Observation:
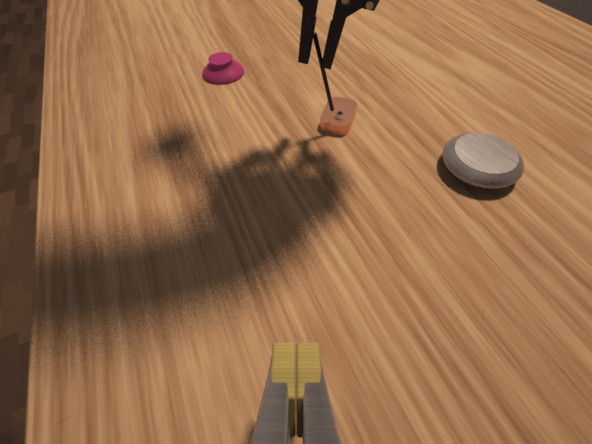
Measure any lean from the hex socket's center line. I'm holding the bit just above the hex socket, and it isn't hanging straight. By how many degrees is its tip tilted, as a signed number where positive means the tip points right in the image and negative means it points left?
16°
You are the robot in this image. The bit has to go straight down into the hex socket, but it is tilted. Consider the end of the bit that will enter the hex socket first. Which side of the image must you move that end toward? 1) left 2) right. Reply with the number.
1
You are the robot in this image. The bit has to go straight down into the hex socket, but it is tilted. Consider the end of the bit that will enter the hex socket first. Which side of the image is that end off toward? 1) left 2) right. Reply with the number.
2
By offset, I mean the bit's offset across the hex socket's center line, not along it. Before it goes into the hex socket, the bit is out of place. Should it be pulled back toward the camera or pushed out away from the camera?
Pushed out
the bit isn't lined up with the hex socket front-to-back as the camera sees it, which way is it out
forward, toward the camera
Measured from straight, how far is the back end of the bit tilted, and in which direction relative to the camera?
4°, away from the camera
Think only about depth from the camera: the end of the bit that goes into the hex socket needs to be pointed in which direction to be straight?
Away from the camera
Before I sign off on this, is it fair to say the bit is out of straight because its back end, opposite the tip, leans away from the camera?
Yes
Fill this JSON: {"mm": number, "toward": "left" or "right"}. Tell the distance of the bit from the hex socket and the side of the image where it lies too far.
{"mm": 6.4, "toward": "left"}
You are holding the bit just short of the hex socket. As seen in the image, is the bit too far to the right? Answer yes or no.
No
